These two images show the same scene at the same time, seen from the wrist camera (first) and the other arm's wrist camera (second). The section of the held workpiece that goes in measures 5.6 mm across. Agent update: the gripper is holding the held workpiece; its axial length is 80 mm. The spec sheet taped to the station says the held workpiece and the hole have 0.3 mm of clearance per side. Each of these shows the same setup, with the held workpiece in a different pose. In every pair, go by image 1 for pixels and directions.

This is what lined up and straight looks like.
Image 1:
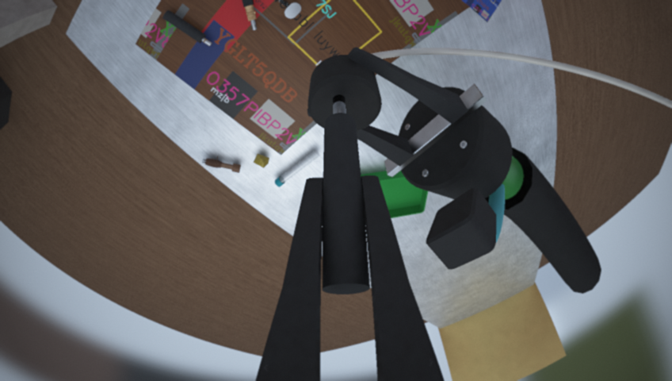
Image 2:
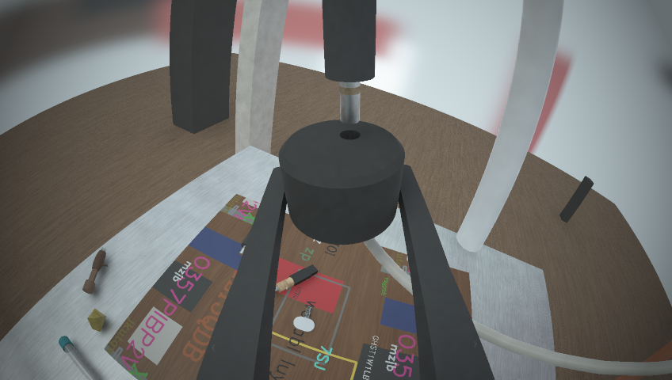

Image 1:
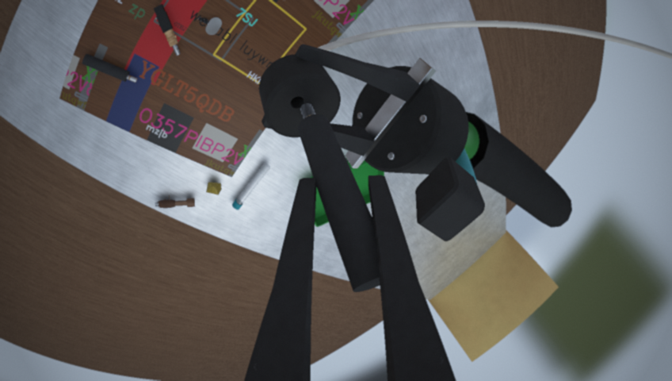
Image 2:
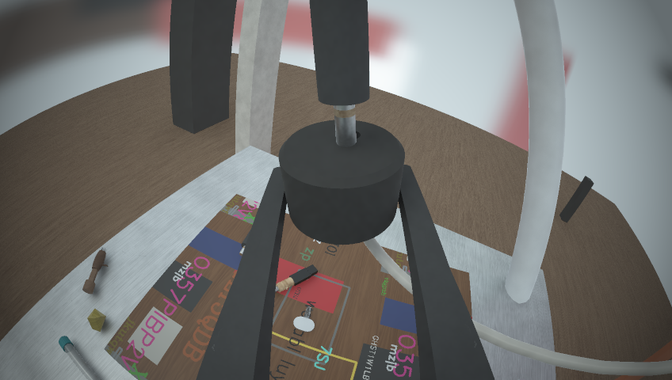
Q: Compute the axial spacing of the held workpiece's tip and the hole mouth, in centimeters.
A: 0.03 cm

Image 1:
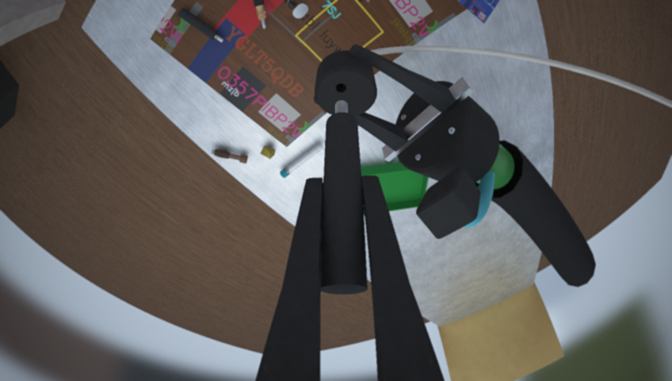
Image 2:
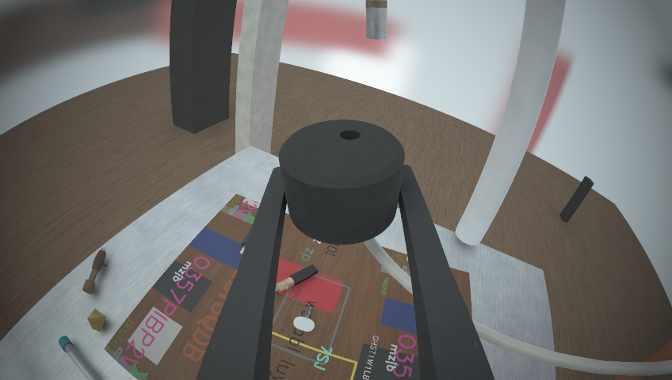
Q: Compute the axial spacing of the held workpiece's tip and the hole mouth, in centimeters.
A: 2.80 cm

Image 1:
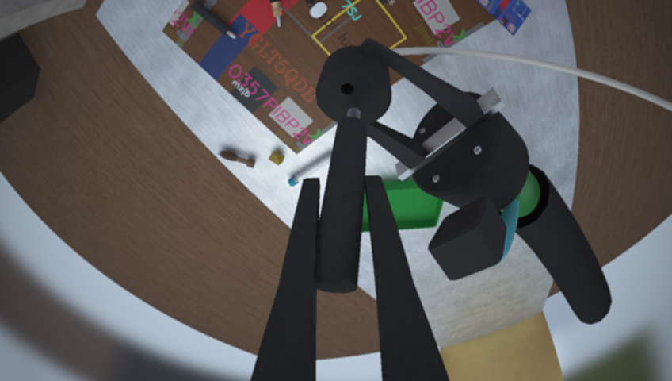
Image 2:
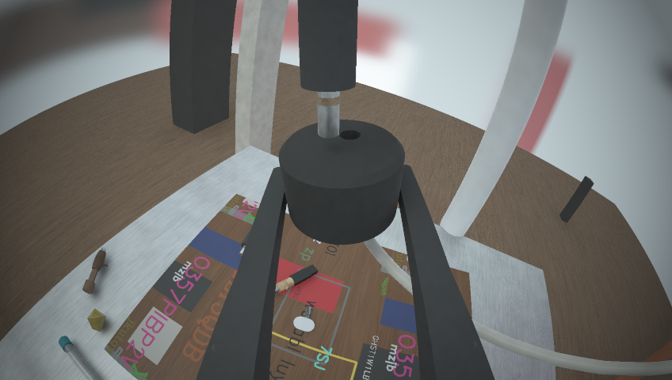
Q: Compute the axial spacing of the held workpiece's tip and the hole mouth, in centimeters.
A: 0.46 cm
